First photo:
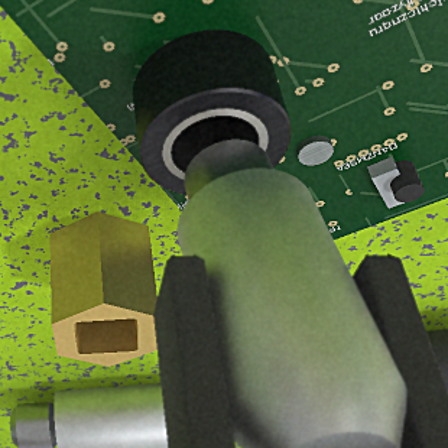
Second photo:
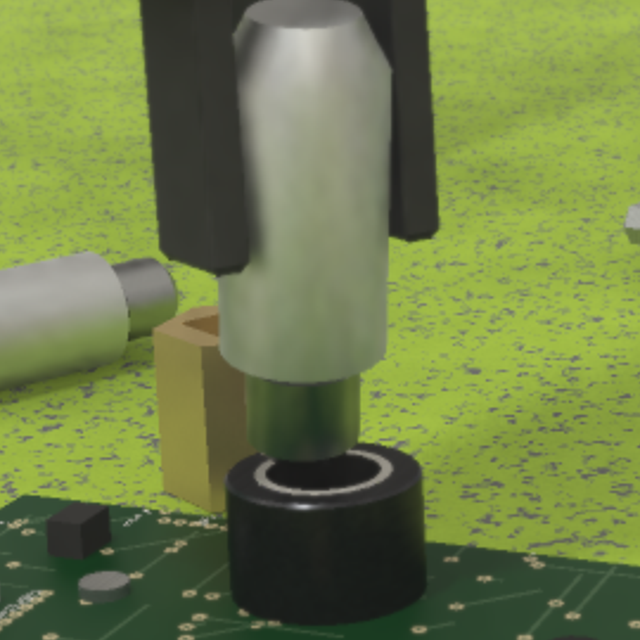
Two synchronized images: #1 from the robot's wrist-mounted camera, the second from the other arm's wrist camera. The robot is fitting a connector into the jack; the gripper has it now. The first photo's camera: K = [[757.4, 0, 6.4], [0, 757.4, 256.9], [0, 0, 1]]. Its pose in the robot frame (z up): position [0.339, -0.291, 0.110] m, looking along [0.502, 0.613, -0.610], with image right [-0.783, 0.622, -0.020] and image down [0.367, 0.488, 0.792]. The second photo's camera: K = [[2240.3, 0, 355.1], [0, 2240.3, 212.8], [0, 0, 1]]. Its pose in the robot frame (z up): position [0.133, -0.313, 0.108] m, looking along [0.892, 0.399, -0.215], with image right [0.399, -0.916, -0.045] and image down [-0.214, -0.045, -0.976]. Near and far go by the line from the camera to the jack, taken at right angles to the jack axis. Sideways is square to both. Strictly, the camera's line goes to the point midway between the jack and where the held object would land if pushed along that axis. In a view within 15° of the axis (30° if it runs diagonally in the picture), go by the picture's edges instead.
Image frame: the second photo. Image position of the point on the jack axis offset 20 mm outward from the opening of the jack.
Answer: [315, 313]
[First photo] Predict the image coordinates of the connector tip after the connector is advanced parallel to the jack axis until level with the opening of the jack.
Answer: [221, 156]
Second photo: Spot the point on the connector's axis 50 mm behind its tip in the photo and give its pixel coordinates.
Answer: [303, 59]
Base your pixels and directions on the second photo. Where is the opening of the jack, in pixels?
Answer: [323, 471]
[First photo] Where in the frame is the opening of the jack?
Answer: [214, 147]
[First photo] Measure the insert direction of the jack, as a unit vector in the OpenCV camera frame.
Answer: [0.02, -0.79, 0.61]
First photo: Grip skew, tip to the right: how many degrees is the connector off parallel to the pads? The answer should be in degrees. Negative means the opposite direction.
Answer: -2
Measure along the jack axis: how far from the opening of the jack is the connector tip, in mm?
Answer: 2.6 mm
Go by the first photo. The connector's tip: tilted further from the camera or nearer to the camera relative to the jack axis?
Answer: Further
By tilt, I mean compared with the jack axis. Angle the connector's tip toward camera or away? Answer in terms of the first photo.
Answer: toward
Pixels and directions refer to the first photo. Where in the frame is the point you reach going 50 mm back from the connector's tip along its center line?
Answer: [319, 423]
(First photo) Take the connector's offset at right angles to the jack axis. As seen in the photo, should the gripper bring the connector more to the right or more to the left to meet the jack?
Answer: It should bring it more to the left.
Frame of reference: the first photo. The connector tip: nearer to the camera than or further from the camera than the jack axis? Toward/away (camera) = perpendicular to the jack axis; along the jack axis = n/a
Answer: Further
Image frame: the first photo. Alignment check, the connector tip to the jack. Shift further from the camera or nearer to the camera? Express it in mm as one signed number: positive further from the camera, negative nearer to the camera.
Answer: -2.4
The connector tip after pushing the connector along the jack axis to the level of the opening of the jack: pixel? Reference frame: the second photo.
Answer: [304, 469]
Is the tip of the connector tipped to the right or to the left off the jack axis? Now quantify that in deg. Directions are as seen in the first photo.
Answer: Left, 5°
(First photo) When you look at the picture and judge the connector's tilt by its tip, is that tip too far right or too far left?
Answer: The tip is too far left.
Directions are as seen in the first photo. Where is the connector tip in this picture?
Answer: [224, 168]
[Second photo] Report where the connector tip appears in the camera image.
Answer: [303, 449]
